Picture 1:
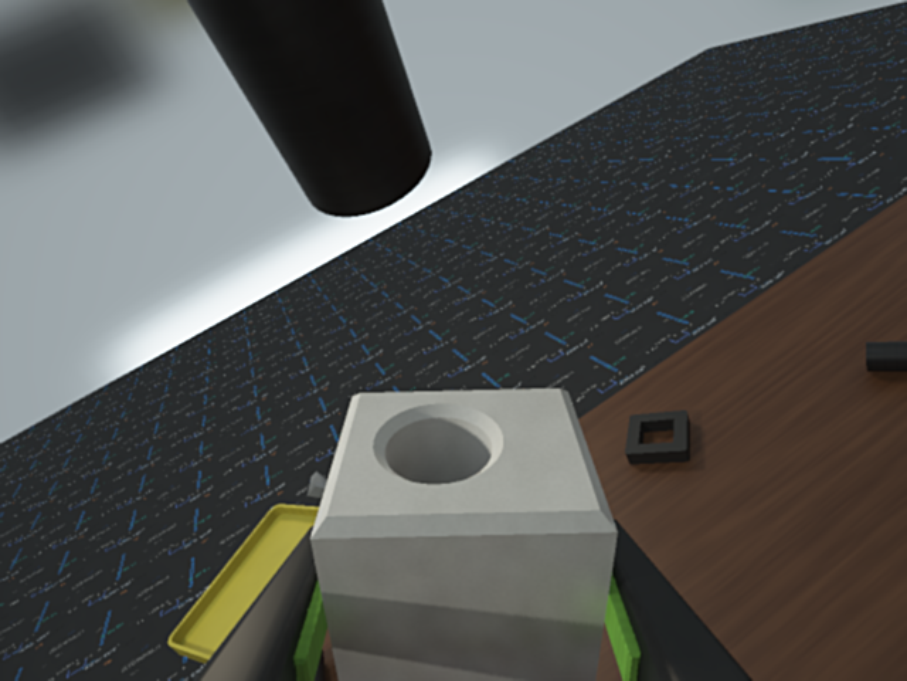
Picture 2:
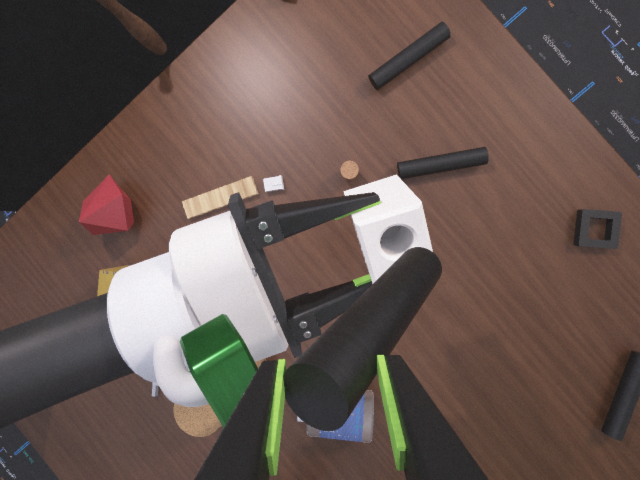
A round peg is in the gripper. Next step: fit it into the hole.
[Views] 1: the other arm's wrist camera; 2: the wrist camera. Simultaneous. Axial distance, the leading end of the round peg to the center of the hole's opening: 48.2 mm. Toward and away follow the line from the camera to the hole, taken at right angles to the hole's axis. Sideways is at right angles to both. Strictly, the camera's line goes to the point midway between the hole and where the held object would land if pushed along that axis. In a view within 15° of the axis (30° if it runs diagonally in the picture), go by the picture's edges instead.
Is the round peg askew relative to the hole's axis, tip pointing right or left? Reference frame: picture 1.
right

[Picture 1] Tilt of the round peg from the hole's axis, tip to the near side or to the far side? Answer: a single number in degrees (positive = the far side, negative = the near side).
29

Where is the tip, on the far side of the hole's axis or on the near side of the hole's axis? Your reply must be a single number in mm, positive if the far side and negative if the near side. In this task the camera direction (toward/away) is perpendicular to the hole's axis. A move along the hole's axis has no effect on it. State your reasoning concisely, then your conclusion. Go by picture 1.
Picture 1: tip at (367, 168), hole at (438, 439)
Picture 2: tip at (420, 267), hole at (397, 242)
Let g be the gap along the axis, d the offset away from picture 1's camera, and s the offset to the right in picture 1
s ≈ -8.3 mm
In picture 1 it looks 39.7 mm out along the axis: 0.8 g + 0.6 d + 0.03 s = 39.7
In picture 2 it looks 3.4 mm across the axis (right is positive): 0.99 d - 0.12 s = 3.4
Solving: g = 48.1 mm, d = 2.4 mm
Answer: 2.4

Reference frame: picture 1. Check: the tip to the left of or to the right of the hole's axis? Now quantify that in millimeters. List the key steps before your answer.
Tip at (367, 168), hole at (438, 439)
Gap along the axis ≈ 48.2 mm
Pushed straight in, it lands at (392, 435)
Its miss has a component of 45.0 px left
Scale that way ≈ 5.41 px/mm
Offset = 45.0 / 5.41 = 8.3 mm
Answer: 8.3 mm left
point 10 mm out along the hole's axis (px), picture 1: (436, 393)
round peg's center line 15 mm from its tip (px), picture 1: (323, 73)
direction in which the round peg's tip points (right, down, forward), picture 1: [0.24, 0.53, 0.81]
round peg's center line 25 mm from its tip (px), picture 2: (402, 288)
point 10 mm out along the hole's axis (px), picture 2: (401, 249)
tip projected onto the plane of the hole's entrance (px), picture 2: (397, 228)
